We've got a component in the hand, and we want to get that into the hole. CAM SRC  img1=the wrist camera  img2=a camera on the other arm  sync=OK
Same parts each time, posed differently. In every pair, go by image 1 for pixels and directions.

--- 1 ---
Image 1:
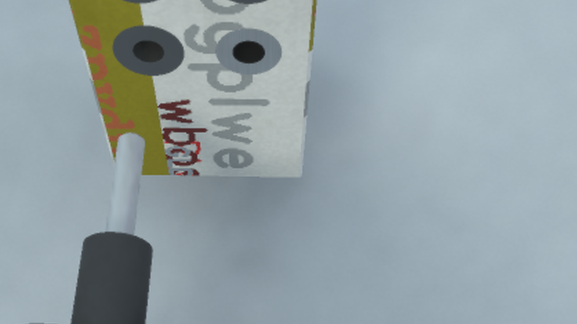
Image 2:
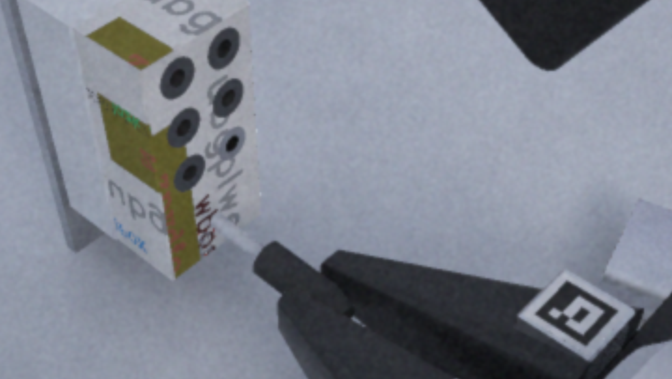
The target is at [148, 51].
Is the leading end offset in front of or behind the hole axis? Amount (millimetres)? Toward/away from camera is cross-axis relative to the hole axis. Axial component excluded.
Behind, 8 mm
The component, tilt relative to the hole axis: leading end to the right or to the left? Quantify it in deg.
Left, 0.4 degrees
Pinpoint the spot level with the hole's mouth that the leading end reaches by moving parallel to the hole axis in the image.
[139, 84]
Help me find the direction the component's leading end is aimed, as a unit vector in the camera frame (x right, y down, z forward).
[0.05, -0.87, 0.49]

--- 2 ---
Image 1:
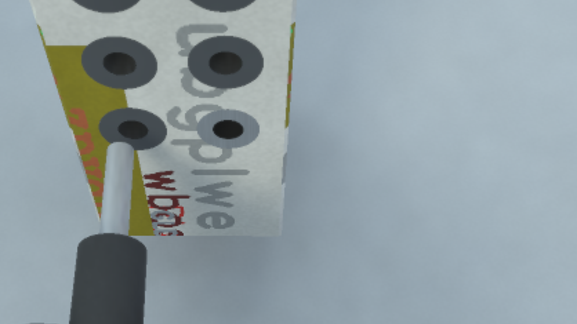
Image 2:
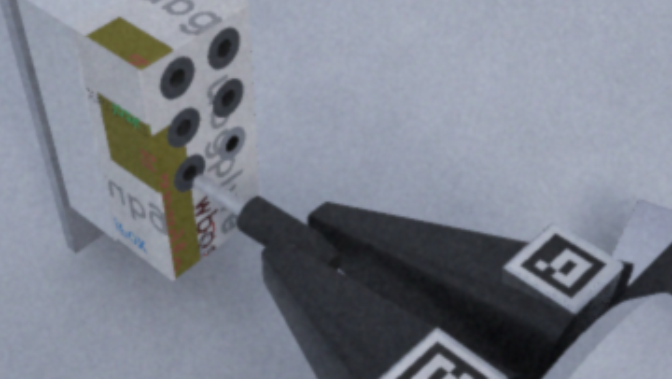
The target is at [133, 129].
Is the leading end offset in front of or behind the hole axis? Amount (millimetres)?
In front, 1 mm
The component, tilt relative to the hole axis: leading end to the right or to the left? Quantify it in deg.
Left, 1.5 degrees
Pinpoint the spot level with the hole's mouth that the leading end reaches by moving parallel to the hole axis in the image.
[123, 125]
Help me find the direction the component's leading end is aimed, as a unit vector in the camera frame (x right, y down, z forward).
[-0.01, -0.83, 0.56]

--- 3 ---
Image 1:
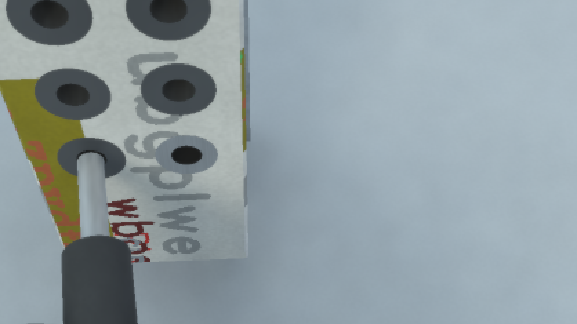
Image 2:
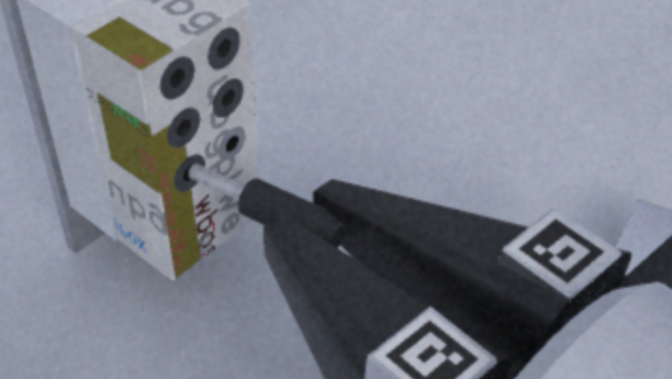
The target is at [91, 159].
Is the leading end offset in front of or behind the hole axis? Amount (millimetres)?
In front, 1 mm
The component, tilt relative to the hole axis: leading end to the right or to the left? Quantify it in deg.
Left, 6.4 degrees
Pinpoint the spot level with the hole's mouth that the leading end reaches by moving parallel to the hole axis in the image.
[90, 153]
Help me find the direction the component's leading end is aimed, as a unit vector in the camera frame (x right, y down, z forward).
[-0.15, -0.78, 0.61]

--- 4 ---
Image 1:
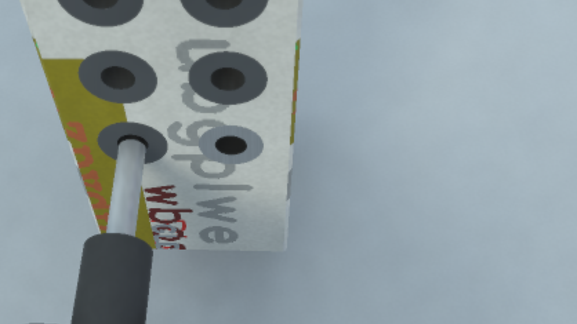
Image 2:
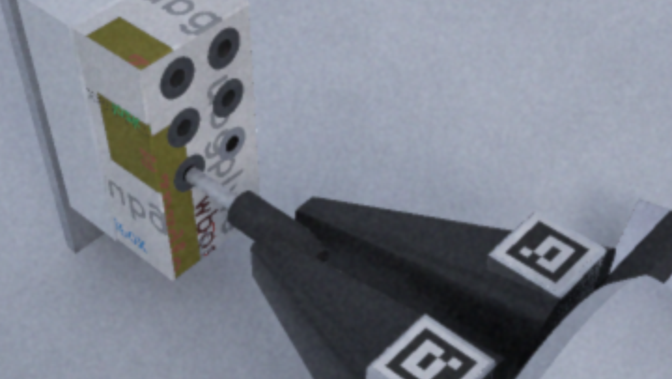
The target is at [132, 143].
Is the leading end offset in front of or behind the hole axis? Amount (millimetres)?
0 mm
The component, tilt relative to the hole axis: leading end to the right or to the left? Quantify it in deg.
0.0 degrees
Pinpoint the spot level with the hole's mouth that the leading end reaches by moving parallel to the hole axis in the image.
[132, 143]
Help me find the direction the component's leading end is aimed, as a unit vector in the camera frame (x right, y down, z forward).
[0.04, -0.84, 0.54]

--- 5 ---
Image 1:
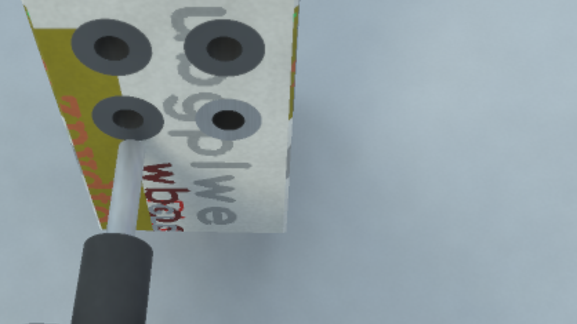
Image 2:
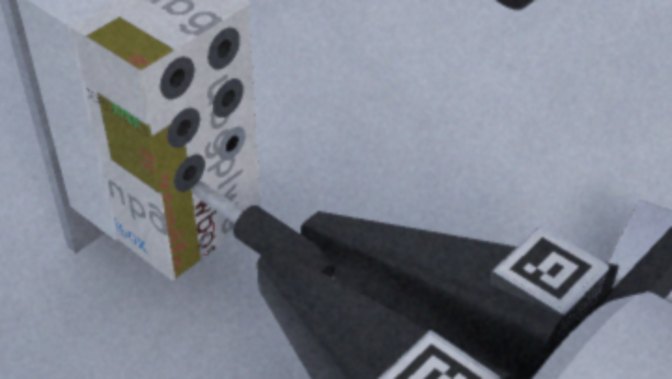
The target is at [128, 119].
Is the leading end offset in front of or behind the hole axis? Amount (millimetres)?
Behind, 4 mm
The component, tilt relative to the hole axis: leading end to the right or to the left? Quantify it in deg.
0.0 degrees
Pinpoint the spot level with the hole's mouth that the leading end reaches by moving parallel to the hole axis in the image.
[133, 136]
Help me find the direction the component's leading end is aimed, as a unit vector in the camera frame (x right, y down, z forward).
[0.04, -0.84, 0.54]

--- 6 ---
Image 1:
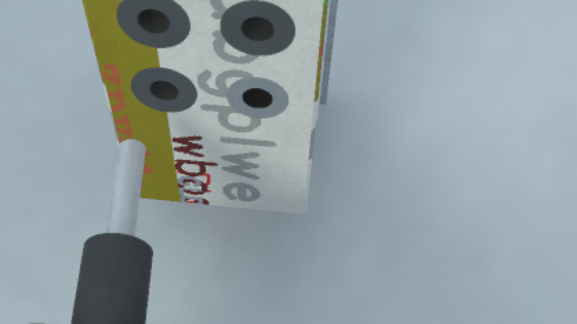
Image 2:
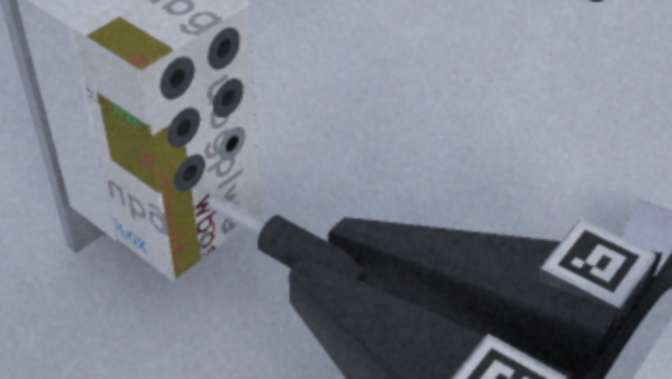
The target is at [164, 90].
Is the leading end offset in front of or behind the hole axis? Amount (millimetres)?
Behind, 1 mm
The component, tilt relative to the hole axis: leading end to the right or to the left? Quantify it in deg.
Left, 5.2 degrees
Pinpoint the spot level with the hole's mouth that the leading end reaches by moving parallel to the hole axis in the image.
[146, 89]
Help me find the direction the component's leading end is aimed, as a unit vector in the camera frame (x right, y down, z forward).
[0.04, -0.84, 0.54]
